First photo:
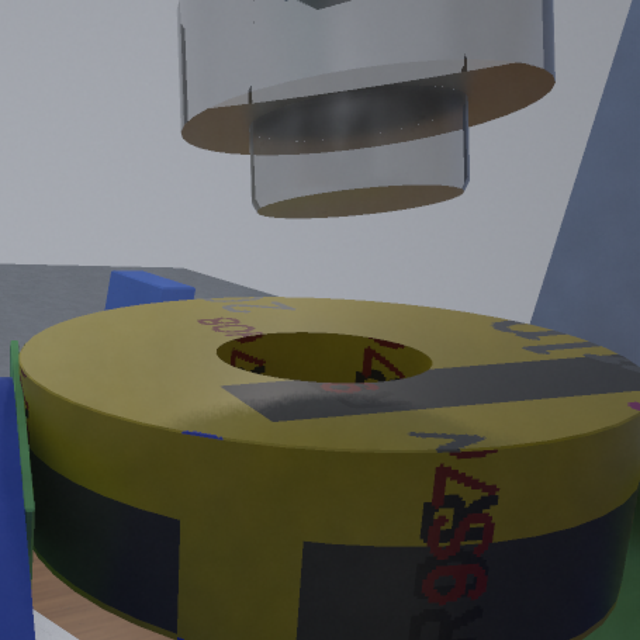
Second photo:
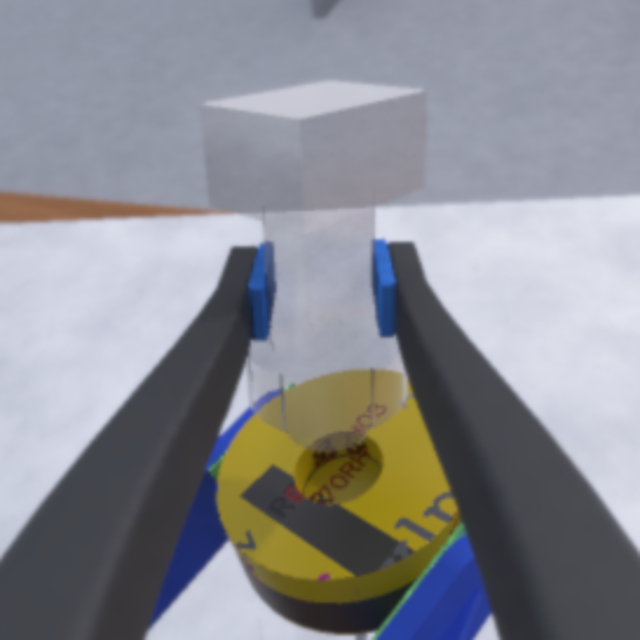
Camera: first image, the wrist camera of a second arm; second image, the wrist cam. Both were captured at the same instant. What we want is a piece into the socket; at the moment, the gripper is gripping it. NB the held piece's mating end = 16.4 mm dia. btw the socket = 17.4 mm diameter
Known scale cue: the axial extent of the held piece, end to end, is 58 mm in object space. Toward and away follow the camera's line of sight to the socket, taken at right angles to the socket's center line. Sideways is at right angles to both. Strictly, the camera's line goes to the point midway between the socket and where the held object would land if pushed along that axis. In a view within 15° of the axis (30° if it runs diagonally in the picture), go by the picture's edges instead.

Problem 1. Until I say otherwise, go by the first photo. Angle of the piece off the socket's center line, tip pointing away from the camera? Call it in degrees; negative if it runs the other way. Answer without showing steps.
-13.2
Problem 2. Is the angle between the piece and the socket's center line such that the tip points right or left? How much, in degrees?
5.6° right
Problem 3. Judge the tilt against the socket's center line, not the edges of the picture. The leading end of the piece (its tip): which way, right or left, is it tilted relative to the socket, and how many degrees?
Right, 5.6°
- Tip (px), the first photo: (355, 203)
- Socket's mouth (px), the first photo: (319, 354)
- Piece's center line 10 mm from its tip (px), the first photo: (352, 81)
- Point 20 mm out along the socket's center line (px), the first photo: (337, 115)
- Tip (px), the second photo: (328, 423)
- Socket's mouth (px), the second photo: (338, 466)
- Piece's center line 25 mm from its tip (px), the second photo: (324, 296)
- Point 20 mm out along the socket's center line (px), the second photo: (314, 388)
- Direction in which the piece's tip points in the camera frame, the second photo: [0.03, 0.93, 0.36]
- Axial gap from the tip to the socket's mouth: 12.9 mm
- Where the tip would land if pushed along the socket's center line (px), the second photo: (343, 472)
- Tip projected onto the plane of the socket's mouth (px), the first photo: (343, 354)
